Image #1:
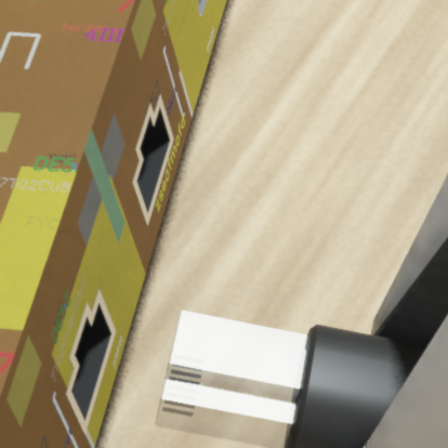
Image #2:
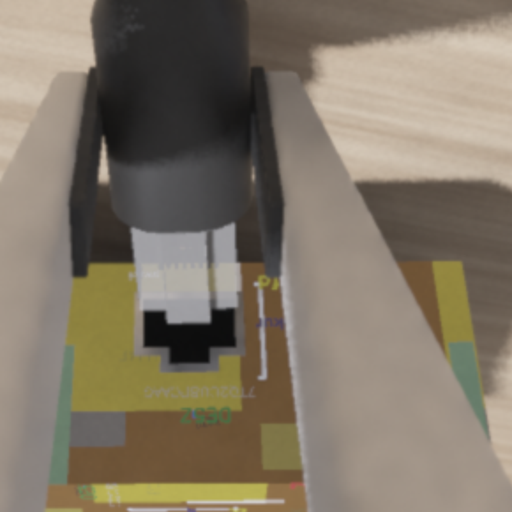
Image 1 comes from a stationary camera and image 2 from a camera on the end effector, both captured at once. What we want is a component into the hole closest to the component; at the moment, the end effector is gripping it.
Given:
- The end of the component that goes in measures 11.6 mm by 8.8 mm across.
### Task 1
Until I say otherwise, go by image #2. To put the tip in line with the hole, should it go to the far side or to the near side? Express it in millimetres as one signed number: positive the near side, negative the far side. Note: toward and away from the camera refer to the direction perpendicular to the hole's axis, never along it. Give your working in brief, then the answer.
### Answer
Image #2: tip at (188, 290), hole at (189, 323)
Image #1: tip at (167, 367), hole at (91, 361)
Let g be the gap along the axis, d the offset away from image #2's camera, and s the offset to the right in image #2
s ≈ 0.0 mm
In image #2 it looks 3.9 mm out along the axis: 0.45 g + 0.89 d = 3.9
In image #1 it looks 8.4 mm out along the axis: 0.95 g + 0.28 d - 0.16 s = 8.4
Solving: g = 8.9 mm, d = -0.1 mm
Final answer: -0.1
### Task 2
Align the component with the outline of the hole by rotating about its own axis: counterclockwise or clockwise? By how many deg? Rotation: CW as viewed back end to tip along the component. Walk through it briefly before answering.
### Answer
Across its tip, its midline runs from (141, 292) to (236, 288)
Matched to the hole, that would run from (141, 292) to (236, 288)
So it's rolled about 0°
Final answer: 0°
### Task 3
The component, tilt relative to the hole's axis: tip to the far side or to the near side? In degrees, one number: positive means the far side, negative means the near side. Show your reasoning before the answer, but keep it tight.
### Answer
Tip at (188, 290)
30 mm back along its center line: (174, 88)
If it were straight, that would be at (187, 149)
The difference has a component of 68.3 px to the far side
At about 7.75 px/mm, that's 68.3 / 7.75 = 8.8 mm
Its back end leans asin(8.8 / 30) = 17° that way, so its tip points to the near side
Final answer: -17
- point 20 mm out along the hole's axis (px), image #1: (263, 375)
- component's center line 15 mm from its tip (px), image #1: (297, 392)
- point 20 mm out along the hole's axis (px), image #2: (188, 243)
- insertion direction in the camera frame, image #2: [0.01, 0.60, 0.80]
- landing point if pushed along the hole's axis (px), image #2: (189, 323)
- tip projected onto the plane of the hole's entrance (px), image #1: (91, 361)
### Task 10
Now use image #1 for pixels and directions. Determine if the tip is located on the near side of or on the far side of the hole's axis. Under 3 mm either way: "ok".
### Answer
ok
